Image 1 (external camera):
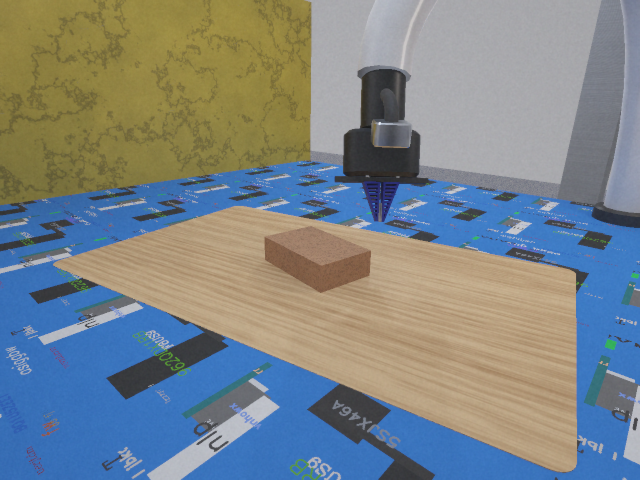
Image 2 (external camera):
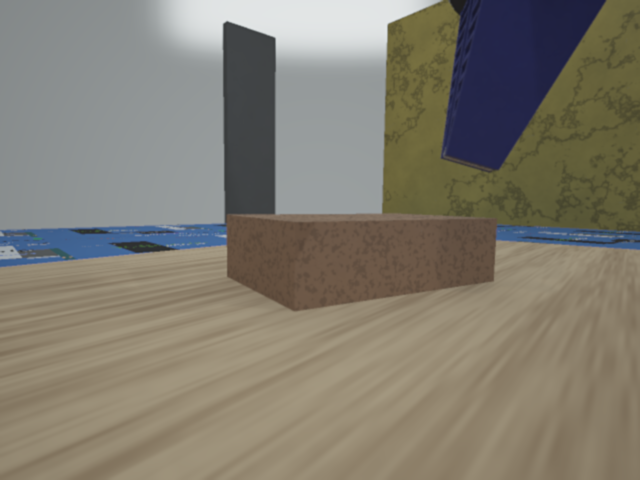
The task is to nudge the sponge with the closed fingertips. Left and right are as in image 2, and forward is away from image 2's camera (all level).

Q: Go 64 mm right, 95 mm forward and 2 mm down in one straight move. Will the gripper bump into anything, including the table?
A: No
